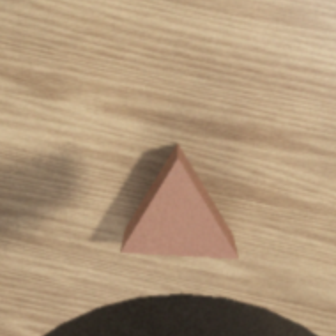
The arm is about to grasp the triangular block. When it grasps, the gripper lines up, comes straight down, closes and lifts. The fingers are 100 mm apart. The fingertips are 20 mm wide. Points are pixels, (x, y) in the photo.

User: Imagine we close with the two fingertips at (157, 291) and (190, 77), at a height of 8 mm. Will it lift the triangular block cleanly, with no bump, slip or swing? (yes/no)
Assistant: yes
